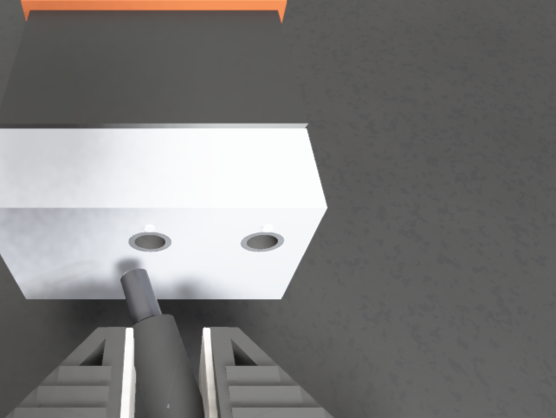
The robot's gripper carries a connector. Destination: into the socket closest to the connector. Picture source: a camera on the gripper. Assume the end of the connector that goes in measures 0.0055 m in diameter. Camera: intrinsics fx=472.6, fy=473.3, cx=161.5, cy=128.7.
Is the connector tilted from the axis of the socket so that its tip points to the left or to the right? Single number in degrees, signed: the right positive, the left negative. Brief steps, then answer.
Tip at (132, 272)
20 mm back along its center line: (166, 378)
If it were straight, that would be at (127, 385)
The difference has a component of 38.3 px to the right
At about 5.9 px/mm, that's 38.3 / 5.9 = 6.5 mm
Its back end leans asin(6.5 / 20) = 19° that way, so its tip points to the left
Answer: -19

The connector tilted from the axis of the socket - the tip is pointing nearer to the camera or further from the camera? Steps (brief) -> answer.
If it were straight, the connector would be seen about 66° from end-on
It's seen about 65° from end-on
Its back end leans 66 - 65 = 1° nearer to the camera, so its tip points further from the camera
Answer: Further

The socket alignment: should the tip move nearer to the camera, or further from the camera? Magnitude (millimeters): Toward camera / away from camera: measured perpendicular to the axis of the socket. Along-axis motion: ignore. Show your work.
Tip at (132, 272), socket at (150, 242)
Gap along the axis ≈ 4.8 mm
Pushed straight in, it lands at (133, 249)
Its miss has a component of 8.0 px further from the camera
Scale that way ≈ 2.31 px/mm
Offset = 8.0 / 2.31 = 3.5 mm
Answer: Nearer, 3.5 mm
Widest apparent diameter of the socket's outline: 31 px
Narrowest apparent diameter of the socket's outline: 15 px
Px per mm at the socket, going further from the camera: 2.4
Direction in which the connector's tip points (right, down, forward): [-0.33, -0.71, 0.63]
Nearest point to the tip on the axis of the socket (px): (149, 265)
